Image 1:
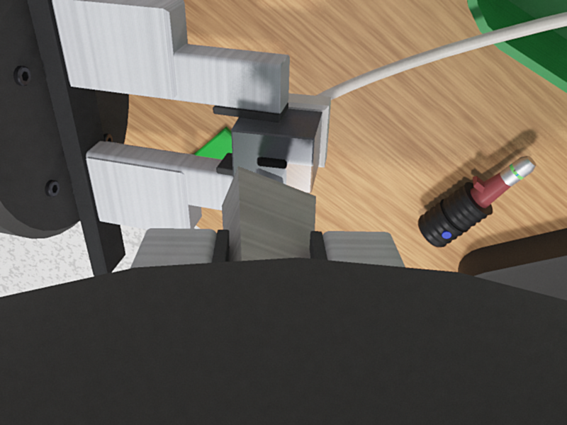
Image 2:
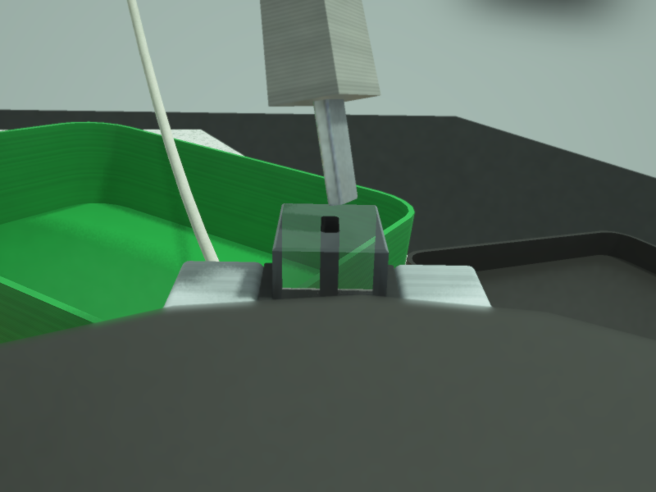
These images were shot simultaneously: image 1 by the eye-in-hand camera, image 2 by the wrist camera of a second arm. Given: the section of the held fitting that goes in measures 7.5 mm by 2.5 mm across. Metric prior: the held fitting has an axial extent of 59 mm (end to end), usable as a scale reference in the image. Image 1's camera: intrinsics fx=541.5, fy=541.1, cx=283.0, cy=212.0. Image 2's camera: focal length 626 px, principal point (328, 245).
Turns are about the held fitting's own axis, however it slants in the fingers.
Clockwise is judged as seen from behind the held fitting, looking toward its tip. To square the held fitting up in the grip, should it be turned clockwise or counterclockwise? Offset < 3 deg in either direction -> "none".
Counterclockwise
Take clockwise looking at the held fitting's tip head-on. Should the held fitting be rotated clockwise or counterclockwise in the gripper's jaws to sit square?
Clockwise
